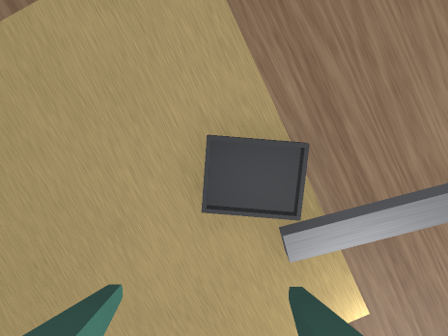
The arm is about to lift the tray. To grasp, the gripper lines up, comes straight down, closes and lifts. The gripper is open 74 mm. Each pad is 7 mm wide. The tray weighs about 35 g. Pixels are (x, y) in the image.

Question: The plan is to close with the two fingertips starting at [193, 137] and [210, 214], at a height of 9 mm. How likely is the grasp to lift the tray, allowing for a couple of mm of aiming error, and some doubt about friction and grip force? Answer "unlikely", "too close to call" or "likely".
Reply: unlikely
